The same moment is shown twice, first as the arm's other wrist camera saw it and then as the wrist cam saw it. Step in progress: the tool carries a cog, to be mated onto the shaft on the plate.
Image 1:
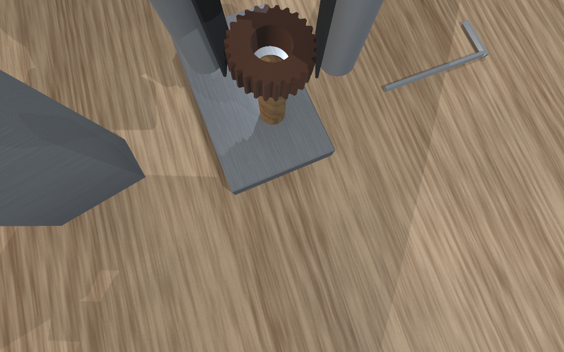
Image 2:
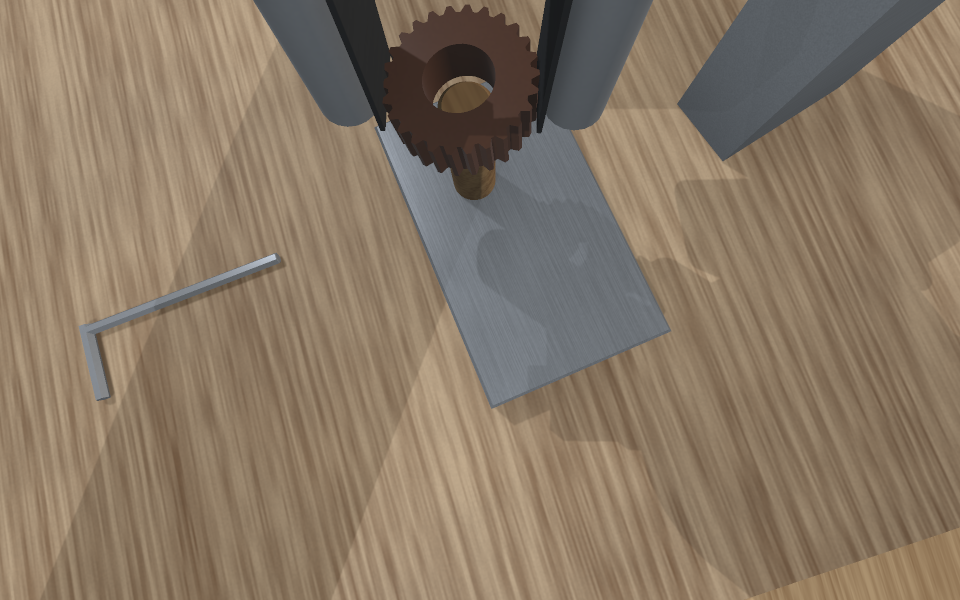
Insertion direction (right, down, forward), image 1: [-0.02, 0.19, 0.98]
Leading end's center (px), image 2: (465, 106)
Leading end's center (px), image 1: (270, 62)
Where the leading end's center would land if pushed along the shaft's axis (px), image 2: (465, 110)
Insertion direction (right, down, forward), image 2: [0.04, 0.16, 0.99]
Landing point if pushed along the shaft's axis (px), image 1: (270, 65)
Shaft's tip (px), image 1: (270, 68)

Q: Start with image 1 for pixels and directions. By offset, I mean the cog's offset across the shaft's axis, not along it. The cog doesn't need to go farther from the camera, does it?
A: No, it doesn't.

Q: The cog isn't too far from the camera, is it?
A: Yes, it is.
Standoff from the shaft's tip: 1.1 mm

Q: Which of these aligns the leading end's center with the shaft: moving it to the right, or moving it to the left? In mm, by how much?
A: 0.1 mm left

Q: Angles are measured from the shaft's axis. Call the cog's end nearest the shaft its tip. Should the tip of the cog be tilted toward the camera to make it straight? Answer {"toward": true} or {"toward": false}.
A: {"toward": false}

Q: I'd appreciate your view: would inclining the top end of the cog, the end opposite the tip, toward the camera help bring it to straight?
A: Yes
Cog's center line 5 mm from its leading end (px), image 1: (271, 52)

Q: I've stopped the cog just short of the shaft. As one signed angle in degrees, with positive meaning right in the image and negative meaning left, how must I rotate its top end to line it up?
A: -3.5°
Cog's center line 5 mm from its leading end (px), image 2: (461, 91)
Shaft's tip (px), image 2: (465, 104)
